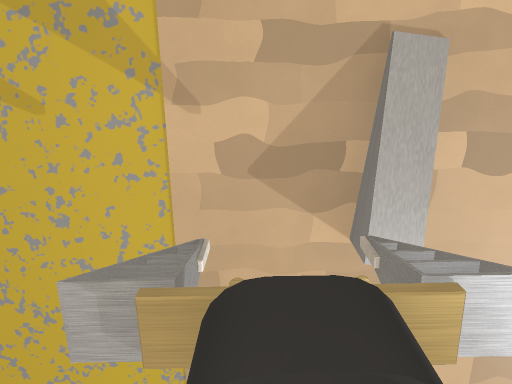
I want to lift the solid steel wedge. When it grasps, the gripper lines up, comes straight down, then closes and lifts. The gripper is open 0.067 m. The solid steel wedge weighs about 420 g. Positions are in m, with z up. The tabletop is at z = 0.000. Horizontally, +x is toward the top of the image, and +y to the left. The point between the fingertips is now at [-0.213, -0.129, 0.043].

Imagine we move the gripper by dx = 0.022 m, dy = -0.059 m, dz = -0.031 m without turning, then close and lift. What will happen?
It's held firmly, and lifts cleanly.

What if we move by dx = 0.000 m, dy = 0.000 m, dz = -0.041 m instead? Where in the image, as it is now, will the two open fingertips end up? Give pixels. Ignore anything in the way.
[218, 213] and [340, 211]

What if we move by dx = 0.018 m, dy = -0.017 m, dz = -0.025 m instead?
[248, 191] and [383, 188]

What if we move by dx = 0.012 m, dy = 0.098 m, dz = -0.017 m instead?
[11, 205] and [148, 202]

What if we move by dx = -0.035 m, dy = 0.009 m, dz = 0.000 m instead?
[192, 311] and [334, 309]

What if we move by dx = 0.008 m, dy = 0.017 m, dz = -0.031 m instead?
[183, 204] and [311, 202]

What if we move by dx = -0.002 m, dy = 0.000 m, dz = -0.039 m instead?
[218, 217] and [340, 215]

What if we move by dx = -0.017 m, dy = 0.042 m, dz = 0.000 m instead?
[119, 277] and [264, 275]
